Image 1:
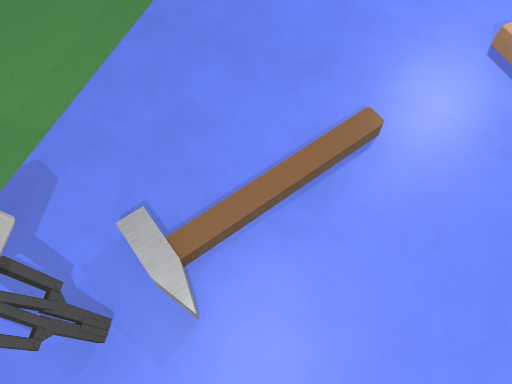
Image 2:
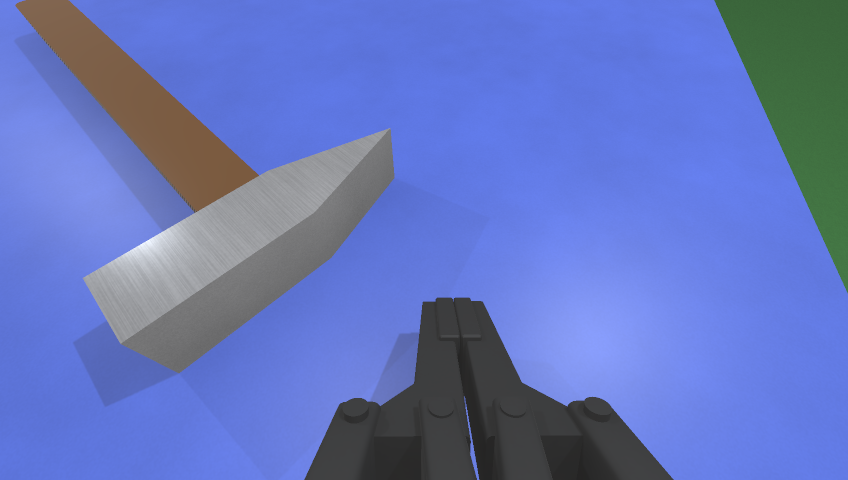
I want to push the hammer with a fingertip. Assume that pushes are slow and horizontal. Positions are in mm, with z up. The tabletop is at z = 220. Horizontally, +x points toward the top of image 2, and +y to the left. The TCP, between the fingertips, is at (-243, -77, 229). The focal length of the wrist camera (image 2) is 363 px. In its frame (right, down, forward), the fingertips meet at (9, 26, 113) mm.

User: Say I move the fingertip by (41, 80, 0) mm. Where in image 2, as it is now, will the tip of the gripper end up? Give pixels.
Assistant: (233, 219)

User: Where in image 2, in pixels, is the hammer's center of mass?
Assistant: (235, 217)

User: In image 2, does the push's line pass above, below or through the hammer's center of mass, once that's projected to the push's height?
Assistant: Through it

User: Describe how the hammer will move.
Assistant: It slides along with almost no turn.
